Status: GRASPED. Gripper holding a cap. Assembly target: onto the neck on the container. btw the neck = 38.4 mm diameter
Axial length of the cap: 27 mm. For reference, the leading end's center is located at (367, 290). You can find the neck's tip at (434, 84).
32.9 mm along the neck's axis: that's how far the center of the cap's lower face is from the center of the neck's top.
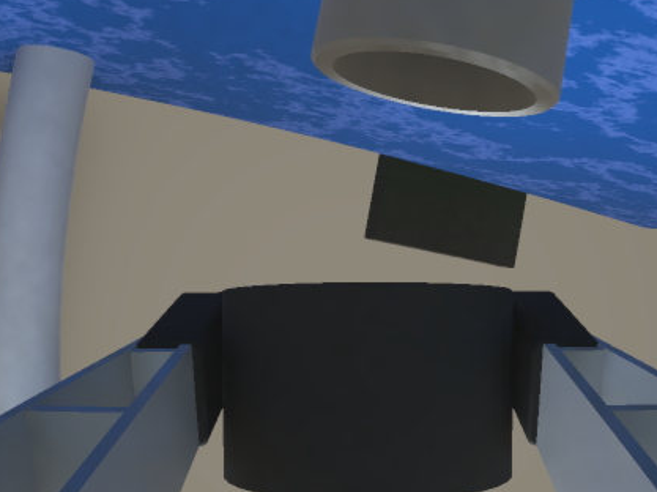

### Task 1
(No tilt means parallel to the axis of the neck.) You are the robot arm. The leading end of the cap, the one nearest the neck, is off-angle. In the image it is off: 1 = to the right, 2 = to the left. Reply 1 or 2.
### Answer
2
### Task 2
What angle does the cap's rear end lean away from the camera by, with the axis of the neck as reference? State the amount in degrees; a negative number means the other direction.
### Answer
-4
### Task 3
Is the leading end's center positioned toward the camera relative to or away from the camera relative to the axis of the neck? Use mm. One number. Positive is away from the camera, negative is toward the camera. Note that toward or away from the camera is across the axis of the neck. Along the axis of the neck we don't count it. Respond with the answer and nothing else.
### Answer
-1
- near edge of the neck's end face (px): (442, 51)
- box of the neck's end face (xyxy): [315, 44, 553, 116]
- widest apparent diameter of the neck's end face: 242 px
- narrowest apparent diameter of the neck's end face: 59 px
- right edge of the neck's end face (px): (551, 107)
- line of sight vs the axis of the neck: 76°
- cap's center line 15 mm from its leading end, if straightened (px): (349, 389)
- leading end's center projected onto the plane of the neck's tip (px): (405, 77)
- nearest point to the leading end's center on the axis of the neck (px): (396, 295)
